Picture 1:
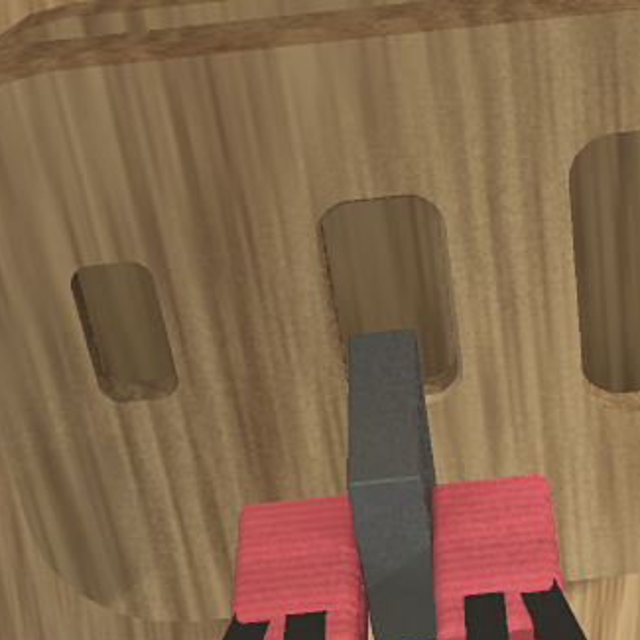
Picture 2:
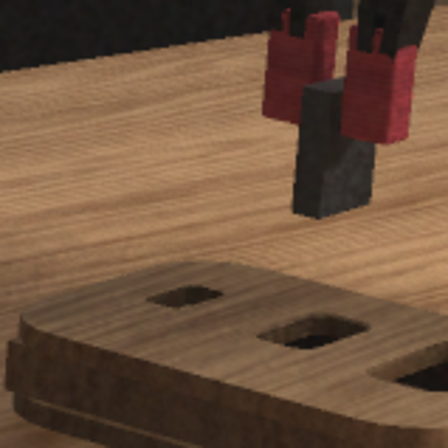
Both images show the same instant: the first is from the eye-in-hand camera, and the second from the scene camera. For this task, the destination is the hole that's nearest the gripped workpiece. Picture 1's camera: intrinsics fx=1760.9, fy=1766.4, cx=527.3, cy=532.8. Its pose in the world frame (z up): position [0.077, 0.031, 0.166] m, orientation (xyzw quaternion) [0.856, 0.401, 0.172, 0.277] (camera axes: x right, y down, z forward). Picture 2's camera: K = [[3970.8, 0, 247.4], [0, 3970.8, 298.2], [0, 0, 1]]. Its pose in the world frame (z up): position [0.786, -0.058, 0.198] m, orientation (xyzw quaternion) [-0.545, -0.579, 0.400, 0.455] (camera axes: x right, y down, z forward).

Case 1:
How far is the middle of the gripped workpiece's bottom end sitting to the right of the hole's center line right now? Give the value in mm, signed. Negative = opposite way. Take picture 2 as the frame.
1.0

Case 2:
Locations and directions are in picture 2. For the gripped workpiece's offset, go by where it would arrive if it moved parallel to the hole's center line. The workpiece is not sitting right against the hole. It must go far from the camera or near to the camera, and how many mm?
Near to the camera, by 1.3 mm.
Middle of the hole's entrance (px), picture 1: x=391, y=305
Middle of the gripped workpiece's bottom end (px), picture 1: x=394, y=411
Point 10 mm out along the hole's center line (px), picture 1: x=392, y=360
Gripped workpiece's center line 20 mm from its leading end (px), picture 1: x=397, y=554
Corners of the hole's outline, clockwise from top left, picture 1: x=316, y=208, x=436, y=196, x=461, y=394, x=349, y=406
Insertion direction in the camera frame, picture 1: [-0.07, -0.61, 0.79]
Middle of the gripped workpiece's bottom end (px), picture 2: x=331, y=208
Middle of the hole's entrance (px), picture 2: x=312, y=330
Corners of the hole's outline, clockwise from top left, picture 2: x=248, y=335, x=319, y=311, x=376, y=326, x=305, y=350
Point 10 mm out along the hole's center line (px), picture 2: x=318, y=273
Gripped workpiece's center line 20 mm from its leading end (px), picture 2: x=342, y=92
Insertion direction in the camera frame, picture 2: [-0.09, 0.96, 0.27]
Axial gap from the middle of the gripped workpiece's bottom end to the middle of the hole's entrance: 21.0 mm
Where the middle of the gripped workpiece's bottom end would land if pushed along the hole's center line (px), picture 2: x=319, y=329
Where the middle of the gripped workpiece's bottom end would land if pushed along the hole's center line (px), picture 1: x=391, y=290
